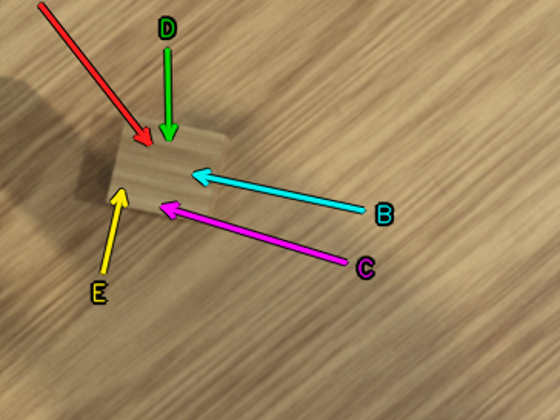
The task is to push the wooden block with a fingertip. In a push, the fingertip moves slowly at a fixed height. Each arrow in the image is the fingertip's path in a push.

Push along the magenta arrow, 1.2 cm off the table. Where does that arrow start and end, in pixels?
From (345, 262) to (163, 207)

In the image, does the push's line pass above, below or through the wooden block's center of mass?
Below it

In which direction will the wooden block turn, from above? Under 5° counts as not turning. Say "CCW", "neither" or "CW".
CW
